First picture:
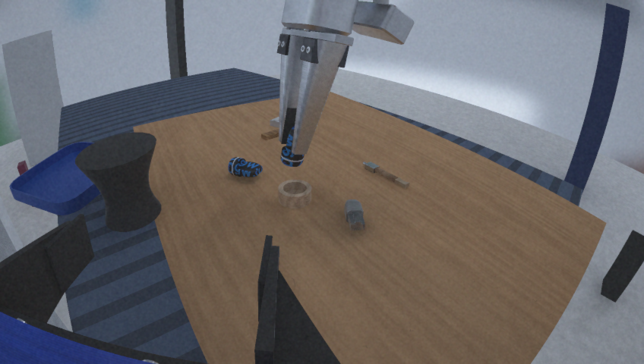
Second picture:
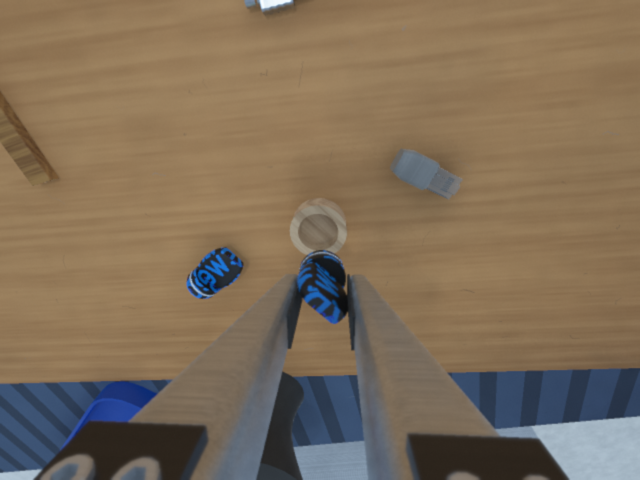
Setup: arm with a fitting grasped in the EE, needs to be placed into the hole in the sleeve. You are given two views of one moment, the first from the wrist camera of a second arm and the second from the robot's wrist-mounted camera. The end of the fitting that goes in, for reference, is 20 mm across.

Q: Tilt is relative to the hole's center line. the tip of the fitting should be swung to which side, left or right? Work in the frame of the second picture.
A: right

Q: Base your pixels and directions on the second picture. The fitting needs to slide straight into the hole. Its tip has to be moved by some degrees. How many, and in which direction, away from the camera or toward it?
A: 8 degrees, toward the camera.

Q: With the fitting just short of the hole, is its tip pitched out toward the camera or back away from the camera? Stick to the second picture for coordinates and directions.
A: Back away from the camera

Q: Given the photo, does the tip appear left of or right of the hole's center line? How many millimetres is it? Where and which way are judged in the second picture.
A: 3.5 mm right

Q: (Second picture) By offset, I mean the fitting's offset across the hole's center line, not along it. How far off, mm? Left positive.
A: -3.5 mm

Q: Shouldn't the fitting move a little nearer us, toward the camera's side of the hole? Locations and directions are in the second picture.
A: Yes

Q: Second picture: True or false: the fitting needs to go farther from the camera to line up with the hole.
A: False
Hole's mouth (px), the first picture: [294, 187]
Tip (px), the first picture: [291, 162]
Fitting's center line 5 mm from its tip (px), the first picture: [292, 157]
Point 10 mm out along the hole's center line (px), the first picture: [294, 178]
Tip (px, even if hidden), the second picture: [321, 268]
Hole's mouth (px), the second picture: [318, 232]
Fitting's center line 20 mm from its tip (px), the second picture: [323, 289]
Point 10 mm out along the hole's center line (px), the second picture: [317, 240]
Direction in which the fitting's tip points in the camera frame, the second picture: [-0.03, -0.31, 0.95]
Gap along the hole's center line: 29.0 mm
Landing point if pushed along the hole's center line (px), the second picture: [323, 240]
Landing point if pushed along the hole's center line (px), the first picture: [291, 190]
